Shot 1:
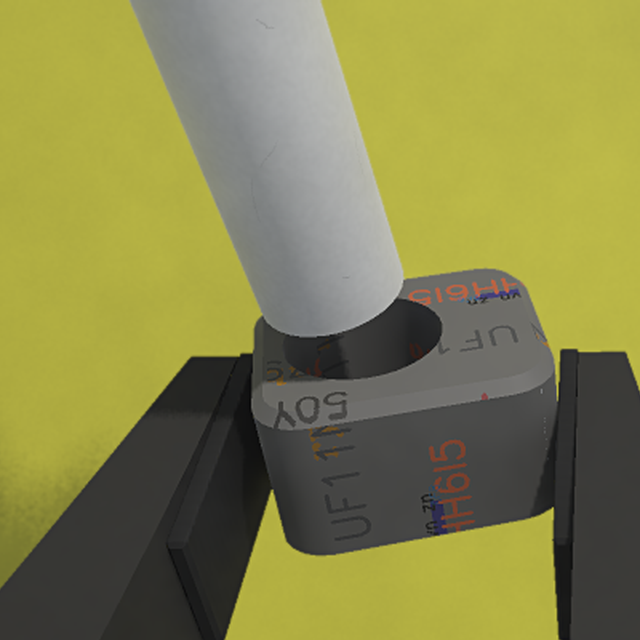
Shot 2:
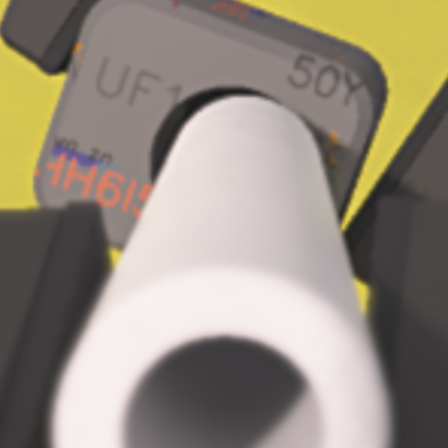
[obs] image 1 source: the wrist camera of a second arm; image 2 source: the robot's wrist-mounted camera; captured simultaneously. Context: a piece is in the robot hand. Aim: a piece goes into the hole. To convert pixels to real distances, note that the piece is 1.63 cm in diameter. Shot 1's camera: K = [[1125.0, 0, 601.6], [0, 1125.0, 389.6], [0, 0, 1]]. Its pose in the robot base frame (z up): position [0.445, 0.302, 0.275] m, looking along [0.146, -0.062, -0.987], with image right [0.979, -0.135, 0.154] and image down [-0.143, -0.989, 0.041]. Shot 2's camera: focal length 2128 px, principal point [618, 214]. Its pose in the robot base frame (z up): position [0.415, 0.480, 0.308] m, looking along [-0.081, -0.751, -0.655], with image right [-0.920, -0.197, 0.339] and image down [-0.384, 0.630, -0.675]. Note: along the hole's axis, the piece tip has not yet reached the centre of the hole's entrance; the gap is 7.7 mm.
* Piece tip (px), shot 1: [332, 289]
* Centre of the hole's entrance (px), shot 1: [363, 336]
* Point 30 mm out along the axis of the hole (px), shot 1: [317, 88]
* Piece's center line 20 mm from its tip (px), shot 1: [275, 133]
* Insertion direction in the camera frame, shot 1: [0.04, 0.83, 0.56]
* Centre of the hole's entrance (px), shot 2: [232, 167]
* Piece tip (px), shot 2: [246, 170]
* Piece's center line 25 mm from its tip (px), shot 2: [244, 195]
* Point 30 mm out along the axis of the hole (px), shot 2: [180, 219]
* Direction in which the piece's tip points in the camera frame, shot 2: [-0.16, -0.12, 0.98]
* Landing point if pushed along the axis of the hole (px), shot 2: [257, 158]
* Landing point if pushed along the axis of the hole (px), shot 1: [344, 347]
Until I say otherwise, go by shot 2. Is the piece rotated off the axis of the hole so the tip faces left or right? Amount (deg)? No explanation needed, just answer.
9.1° left
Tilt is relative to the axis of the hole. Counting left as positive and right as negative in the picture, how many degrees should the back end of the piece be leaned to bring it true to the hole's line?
9.1°
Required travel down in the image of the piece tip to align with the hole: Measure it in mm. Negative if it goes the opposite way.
1.1
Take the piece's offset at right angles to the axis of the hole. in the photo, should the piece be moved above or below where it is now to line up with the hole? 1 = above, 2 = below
2
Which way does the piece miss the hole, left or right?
right
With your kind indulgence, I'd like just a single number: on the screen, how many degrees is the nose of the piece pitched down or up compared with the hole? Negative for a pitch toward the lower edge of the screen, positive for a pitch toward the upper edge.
-4.2°
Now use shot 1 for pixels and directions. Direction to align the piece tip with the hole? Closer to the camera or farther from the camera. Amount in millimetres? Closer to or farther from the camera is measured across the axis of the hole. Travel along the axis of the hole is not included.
2.0 mm farther
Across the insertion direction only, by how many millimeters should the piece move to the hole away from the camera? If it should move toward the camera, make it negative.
+2.0 mm
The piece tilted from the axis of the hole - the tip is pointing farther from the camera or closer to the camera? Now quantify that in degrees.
7.0° farther
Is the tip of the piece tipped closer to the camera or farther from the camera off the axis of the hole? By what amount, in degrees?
7.0° farther
